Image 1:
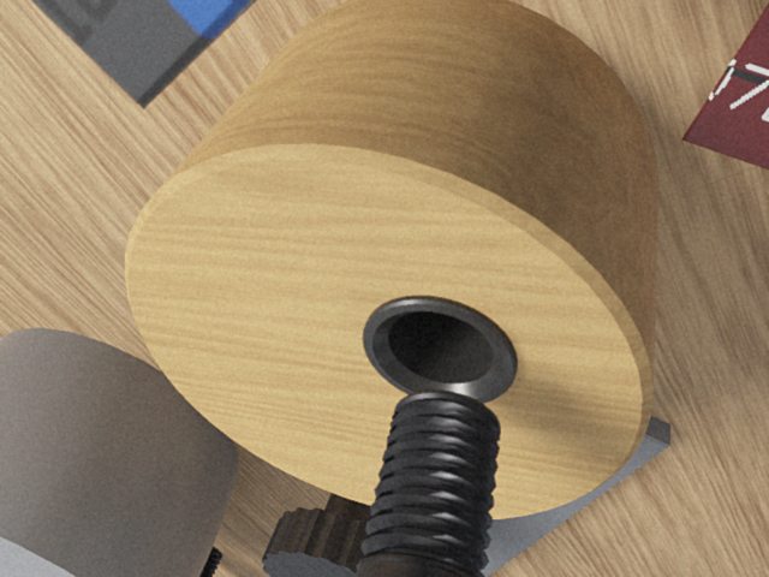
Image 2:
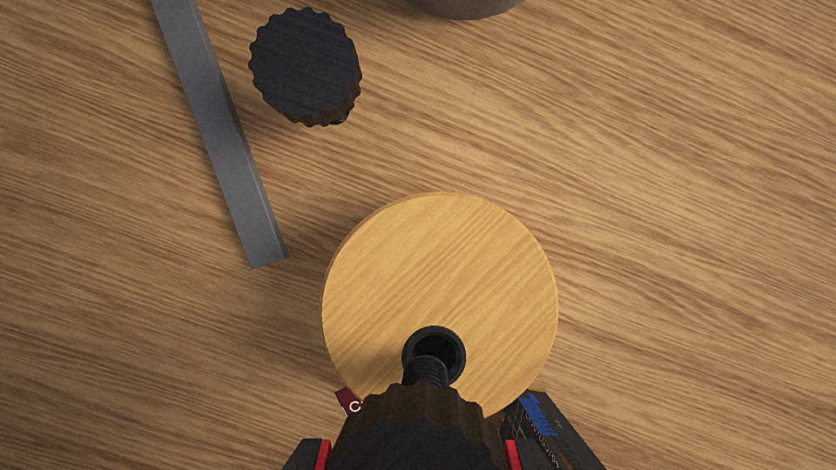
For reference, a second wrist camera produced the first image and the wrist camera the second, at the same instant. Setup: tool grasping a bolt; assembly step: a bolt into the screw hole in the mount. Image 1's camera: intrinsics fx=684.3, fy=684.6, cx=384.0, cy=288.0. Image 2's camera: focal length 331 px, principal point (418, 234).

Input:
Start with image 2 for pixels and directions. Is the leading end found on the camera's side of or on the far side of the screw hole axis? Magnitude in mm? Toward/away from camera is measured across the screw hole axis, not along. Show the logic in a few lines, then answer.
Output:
Image 2: leading end at (426, 376), screw hole at (434, 358)
Image 1: leading end at (447, 418), screw hole at (436, 358)
Let g be the gap along the axis, d the offset away from image 2's camera, and s the offset to the right in image 2
s ≈ -3.8 mm
In image 2 it looks 4.9 mm out along the axis: 0.42 g + 0.91 d + 0.03 s = 4.9
In image 1 it looks 7.7 mm out along the axis: 0.78 g - 0.59 d - 0.21 s = 7.7
Solving: g = 9.6 mm, d = 1.1 mm
=> Far side, 1.1 mm
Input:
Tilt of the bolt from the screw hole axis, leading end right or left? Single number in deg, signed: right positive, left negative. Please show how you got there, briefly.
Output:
Leading end at (426, 376)
30 mm back along its center line: (421, 434)
If it were straight, that would be at (434, 433)
The difference has a component of 12.3 px left
At about 3.96 px/mm, that's 12.3 / 3.96 = 3.1 mm
Its tail end leans asin(3.1 / 30) = 6° that way, so its leading end points right
=> 6
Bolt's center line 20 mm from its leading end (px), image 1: (424, 556)
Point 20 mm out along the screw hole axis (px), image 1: (401, 471)
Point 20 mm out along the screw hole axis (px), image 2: (440, 386)
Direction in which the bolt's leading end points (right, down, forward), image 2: [0.06, -0.07, 1.00]
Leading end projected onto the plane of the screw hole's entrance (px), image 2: (424, 363)
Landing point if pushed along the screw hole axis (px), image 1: (461, 367)
